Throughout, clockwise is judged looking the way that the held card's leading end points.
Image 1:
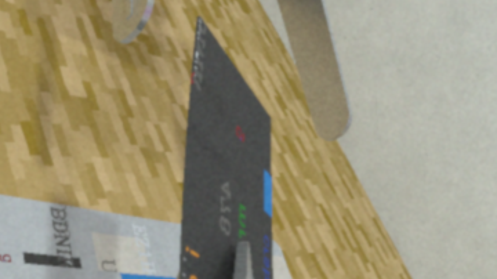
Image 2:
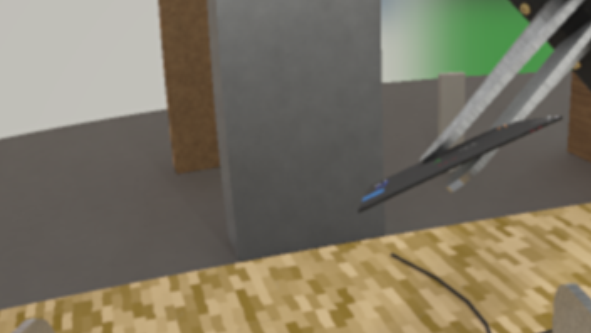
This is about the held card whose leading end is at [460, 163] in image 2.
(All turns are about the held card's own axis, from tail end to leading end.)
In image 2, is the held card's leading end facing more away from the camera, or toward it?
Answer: Toward
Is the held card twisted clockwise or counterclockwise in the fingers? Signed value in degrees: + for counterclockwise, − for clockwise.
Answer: 19
